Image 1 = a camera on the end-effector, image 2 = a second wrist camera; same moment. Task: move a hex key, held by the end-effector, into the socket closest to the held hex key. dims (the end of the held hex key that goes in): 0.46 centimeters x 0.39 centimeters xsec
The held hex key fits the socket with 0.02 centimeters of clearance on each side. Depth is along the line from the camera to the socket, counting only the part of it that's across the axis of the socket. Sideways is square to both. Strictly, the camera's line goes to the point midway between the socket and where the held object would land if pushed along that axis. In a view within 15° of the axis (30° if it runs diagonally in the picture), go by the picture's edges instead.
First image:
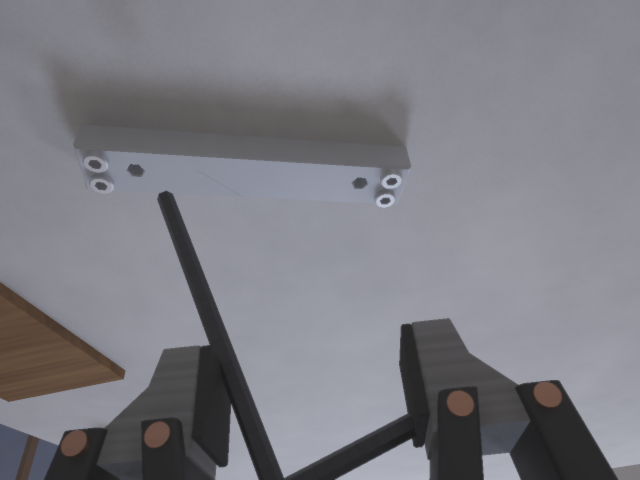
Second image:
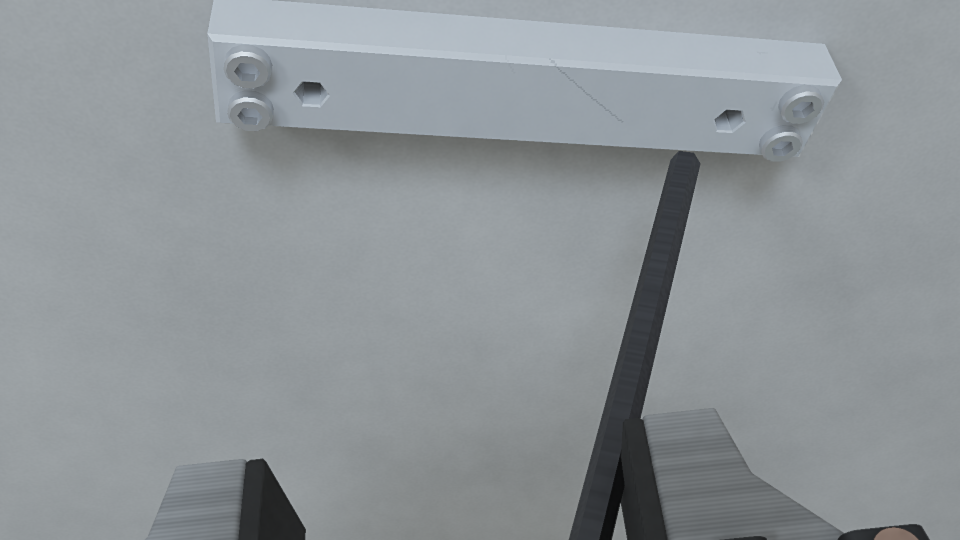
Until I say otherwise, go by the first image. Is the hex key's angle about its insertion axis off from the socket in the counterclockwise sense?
Yes.
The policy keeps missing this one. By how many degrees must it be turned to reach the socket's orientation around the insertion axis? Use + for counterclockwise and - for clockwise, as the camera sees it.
-14°
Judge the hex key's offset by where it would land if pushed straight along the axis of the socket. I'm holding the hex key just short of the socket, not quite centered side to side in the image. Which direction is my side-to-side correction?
Leftward.
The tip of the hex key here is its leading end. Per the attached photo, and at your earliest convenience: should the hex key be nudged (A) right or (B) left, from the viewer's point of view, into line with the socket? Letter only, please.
B
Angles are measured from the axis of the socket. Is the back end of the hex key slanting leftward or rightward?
It slants rightward.
